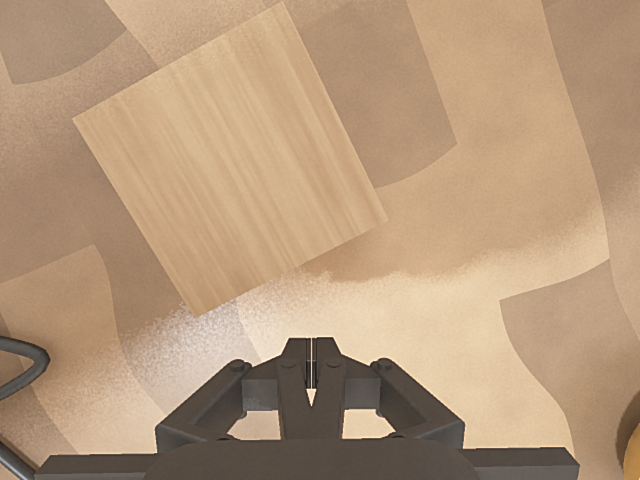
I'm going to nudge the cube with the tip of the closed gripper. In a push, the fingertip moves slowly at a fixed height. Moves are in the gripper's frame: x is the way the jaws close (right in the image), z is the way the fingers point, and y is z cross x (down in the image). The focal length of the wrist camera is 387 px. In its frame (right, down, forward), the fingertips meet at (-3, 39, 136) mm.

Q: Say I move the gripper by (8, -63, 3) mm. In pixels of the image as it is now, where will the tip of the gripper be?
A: (335, 169)

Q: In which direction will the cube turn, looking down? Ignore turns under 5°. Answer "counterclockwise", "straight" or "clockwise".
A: counterclockwise

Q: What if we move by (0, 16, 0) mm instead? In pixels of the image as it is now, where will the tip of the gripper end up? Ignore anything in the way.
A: (311, 390)

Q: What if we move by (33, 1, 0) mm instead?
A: (403, 351)
